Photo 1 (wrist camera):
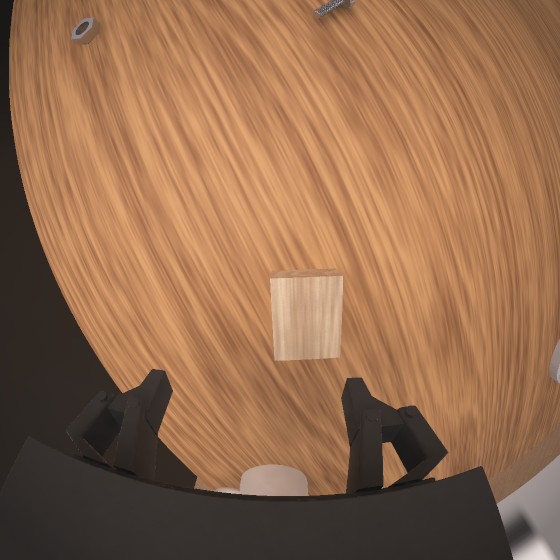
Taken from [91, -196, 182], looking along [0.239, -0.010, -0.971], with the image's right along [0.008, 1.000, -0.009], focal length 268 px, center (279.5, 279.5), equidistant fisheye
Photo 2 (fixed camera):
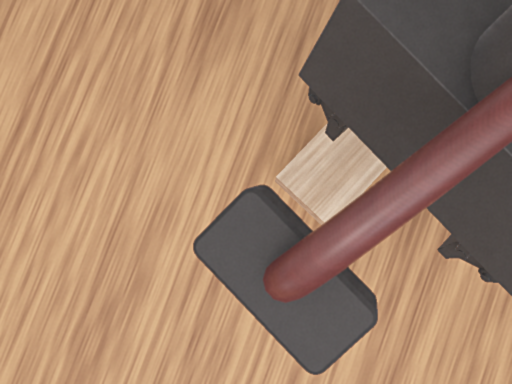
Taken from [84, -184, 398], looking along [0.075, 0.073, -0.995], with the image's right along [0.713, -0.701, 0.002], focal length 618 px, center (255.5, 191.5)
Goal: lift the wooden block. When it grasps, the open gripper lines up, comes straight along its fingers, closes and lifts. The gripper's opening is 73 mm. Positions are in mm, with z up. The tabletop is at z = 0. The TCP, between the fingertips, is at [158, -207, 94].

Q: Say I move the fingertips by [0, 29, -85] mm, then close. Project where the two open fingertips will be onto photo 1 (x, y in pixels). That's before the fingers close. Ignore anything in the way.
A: [255, 312] and [358, 313]

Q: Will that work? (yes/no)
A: yes
